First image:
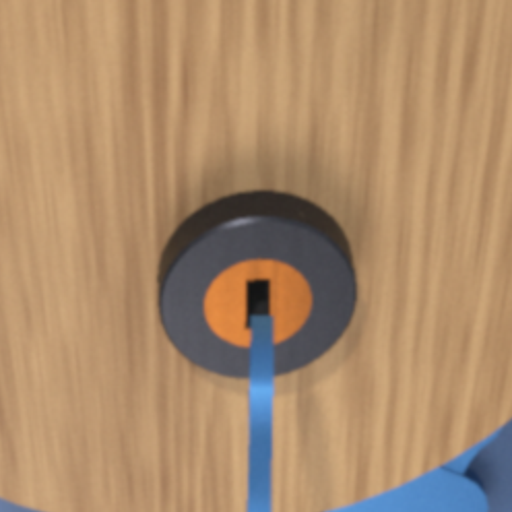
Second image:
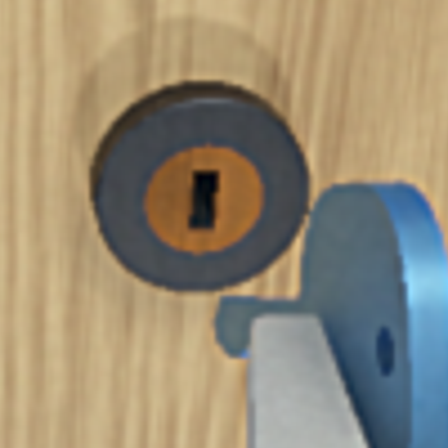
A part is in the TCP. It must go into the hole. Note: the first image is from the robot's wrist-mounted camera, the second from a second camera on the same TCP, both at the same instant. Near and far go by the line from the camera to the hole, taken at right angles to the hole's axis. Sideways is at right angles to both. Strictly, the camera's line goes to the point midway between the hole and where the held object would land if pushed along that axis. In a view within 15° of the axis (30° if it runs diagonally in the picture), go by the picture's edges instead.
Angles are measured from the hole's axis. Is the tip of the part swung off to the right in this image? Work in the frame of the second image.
No.
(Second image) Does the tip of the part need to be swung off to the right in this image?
Yes.
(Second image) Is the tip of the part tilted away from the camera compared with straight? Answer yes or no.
yes
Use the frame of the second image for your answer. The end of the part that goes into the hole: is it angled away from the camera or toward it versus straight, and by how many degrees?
Away from the camera, 24°
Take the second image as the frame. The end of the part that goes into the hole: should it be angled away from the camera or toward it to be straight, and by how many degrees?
Toward the camera, 24°
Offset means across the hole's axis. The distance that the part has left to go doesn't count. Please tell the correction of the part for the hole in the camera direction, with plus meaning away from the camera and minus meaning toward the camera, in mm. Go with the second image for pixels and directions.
-8.0 mm
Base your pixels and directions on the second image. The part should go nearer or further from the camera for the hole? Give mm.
Nearer, 8.0 mm.
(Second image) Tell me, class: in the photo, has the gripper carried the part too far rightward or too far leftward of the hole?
It has carried it too far leftward.
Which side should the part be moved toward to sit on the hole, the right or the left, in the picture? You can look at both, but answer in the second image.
right
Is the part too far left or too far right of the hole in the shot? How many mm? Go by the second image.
Left, 2.9 mm
